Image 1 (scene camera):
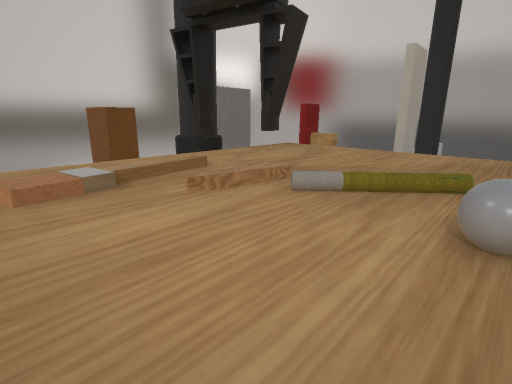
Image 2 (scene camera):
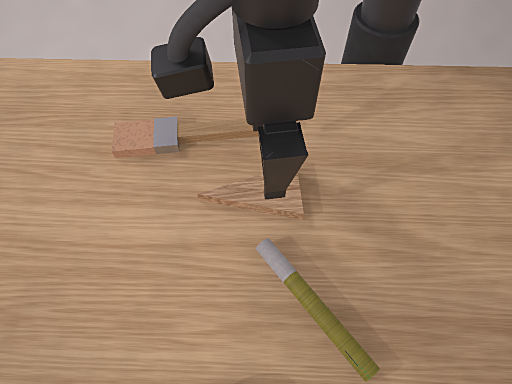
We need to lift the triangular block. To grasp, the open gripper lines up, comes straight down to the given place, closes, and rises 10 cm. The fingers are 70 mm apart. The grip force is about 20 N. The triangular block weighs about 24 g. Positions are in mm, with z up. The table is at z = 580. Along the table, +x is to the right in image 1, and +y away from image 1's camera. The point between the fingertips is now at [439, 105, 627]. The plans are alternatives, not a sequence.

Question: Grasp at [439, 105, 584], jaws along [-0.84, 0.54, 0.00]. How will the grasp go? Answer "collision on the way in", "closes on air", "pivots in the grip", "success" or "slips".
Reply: collision on the way in

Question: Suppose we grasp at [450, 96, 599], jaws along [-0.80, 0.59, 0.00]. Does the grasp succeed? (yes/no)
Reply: no

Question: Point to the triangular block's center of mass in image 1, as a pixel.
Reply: [243, 172]

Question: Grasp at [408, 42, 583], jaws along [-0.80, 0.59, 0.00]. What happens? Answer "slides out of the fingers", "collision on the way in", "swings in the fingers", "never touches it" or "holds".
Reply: holds

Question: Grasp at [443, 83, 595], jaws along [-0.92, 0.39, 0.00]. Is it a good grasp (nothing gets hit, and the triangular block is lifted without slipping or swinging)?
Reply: No.
